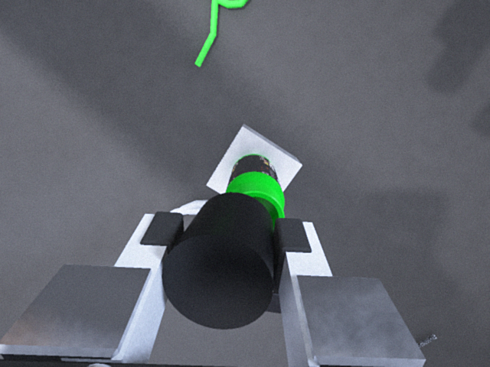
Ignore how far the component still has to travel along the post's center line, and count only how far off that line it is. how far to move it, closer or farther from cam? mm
farther, 2 mm

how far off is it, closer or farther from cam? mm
closer, 2 mm

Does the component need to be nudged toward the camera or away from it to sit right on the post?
Away from it

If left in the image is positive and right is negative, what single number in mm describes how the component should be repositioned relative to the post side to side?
-8 mm

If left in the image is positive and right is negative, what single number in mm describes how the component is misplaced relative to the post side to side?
+8 mm

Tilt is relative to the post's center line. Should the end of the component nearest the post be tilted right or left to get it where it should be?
left

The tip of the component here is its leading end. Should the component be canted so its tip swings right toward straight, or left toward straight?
Left
